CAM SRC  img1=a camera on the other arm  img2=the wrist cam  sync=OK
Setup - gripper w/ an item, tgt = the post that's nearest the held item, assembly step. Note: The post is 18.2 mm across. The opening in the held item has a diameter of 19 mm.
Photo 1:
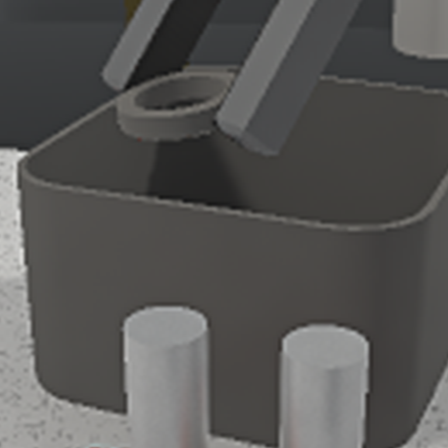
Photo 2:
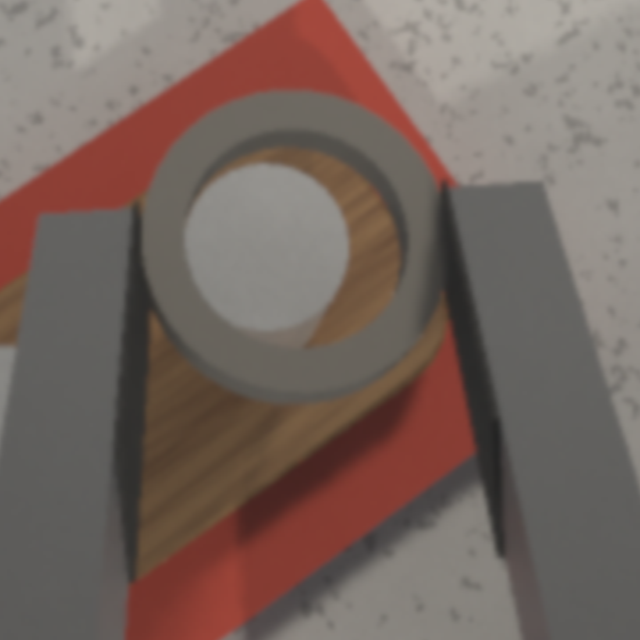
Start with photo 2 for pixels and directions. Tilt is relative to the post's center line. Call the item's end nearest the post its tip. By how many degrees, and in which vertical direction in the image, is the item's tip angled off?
8° down
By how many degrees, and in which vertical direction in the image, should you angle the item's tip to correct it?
8° up
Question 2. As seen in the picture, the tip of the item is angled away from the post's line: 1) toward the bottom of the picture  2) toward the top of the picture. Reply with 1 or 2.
1
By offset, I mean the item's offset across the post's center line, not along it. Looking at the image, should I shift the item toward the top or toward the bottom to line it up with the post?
Shift it toward the top of the image.
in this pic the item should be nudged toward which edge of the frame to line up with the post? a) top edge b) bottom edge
a
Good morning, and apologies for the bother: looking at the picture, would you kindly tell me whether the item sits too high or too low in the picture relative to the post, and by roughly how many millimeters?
Too low, by 7.1 mm
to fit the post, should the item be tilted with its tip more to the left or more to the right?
right
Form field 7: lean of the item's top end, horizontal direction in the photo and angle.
Right, 3°
